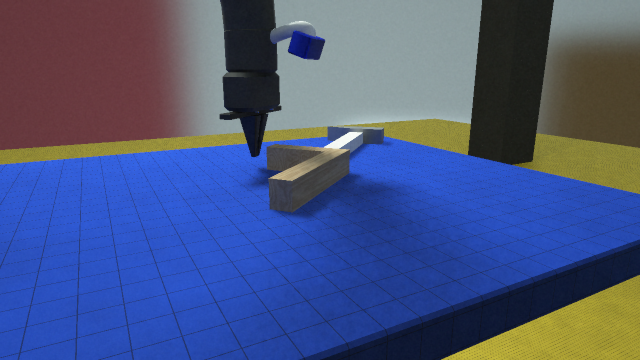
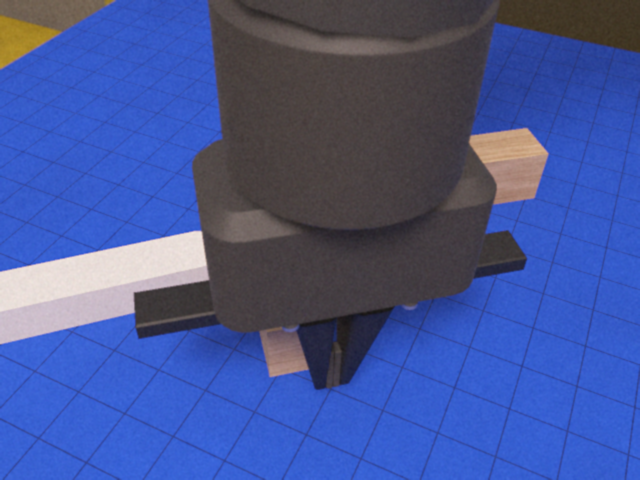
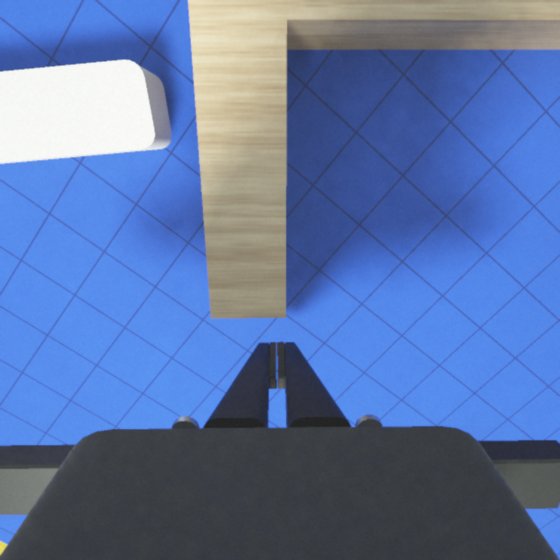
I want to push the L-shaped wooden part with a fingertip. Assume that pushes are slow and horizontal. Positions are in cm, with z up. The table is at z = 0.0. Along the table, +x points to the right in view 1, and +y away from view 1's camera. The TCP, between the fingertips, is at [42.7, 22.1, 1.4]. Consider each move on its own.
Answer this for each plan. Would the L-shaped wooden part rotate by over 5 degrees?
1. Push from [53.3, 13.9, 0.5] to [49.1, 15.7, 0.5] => No.
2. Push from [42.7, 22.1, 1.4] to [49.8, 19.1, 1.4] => Yes.
